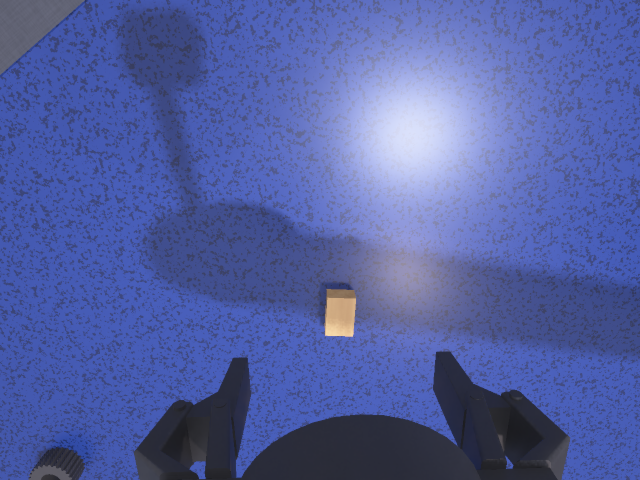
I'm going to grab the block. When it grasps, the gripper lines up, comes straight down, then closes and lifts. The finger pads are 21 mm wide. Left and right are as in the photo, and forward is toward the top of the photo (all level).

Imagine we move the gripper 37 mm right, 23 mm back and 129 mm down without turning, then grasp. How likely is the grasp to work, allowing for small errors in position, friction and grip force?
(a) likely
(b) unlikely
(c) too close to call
c

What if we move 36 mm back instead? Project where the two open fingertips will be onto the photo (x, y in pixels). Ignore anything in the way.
(253, 438) and (427, 432)

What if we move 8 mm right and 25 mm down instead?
(272, 345) and (435, 340)

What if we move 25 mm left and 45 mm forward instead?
(185, 288) and (386, 283)

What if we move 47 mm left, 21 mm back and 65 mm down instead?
(190, 339) and (326, 335)
